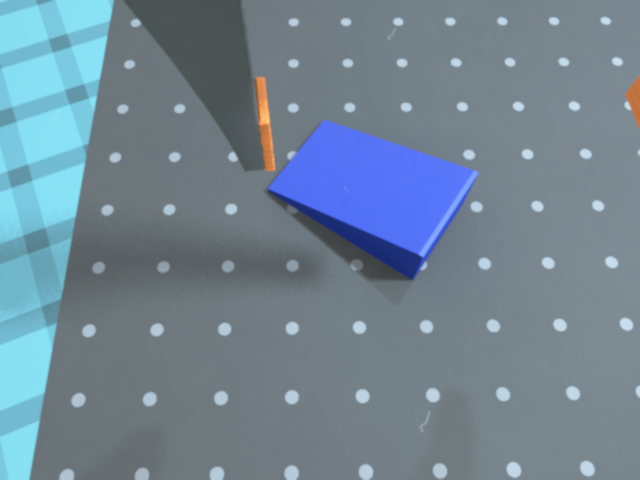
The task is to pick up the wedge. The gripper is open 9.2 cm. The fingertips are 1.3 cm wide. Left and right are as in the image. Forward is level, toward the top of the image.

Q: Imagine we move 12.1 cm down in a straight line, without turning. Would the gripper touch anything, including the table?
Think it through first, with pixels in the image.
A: Path of the gripper's tip: (455, 131) to (394, 291)
Height above the table: 11.2 cm to -0.9 cm
After 11.2 cm, a finger hits the table at (284, 284).
Answer: Yes.
